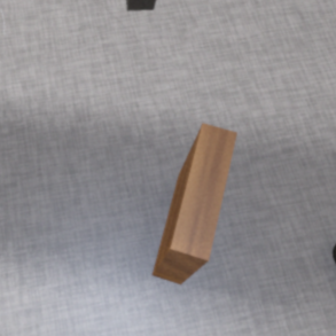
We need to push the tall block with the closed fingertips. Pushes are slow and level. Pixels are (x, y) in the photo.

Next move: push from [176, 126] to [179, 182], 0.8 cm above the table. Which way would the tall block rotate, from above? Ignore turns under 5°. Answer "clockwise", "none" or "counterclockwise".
none
